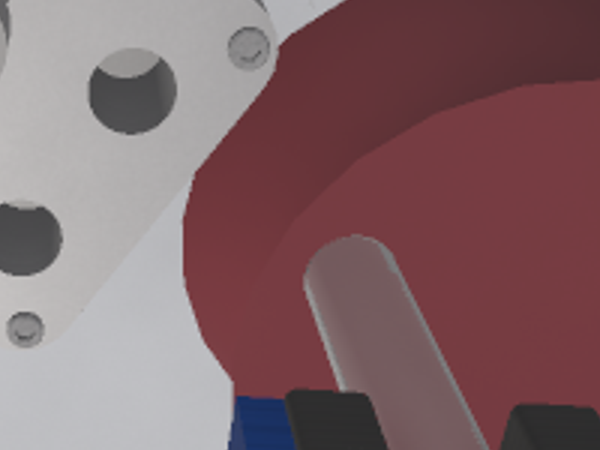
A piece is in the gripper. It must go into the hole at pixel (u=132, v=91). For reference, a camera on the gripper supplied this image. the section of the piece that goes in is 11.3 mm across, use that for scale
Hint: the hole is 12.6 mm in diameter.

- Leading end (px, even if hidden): [349, 274]
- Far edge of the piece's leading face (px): [356, 308]
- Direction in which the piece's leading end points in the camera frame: [0.02, -0.53, 0.84]
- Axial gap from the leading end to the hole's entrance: 34 mm
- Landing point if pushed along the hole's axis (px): [308, 172]
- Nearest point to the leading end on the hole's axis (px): [142, 182]

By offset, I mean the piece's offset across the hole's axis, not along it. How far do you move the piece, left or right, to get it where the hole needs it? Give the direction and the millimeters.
21 mm left

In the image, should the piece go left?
Yes

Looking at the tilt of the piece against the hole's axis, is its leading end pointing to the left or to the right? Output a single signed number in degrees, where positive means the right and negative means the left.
-1

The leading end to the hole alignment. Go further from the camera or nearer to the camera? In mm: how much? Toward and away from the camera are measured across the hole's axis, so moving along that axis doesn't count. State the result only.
19 mm nearer

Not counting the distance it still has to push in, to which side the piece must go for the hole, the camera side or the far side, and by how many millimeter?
To the camera side, 19 mm.
